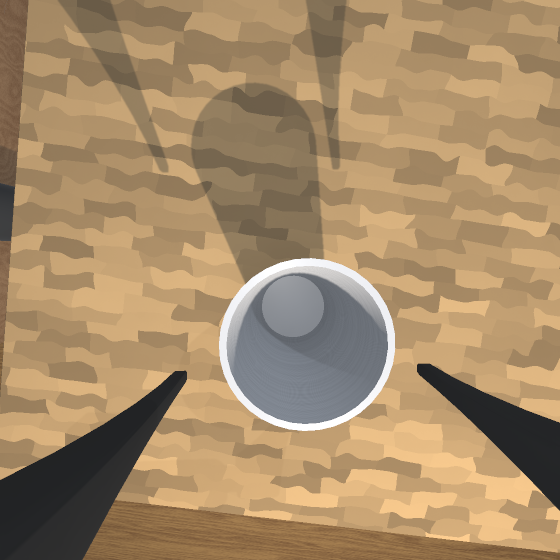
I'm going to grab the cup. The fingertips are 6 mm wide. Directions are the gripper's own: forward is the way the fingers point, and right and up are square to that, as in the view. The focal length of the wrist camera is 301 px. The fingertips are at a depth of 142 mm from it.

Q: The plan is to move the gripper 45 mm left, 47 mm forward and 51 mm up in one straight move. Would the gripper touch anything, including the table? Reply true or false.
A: true
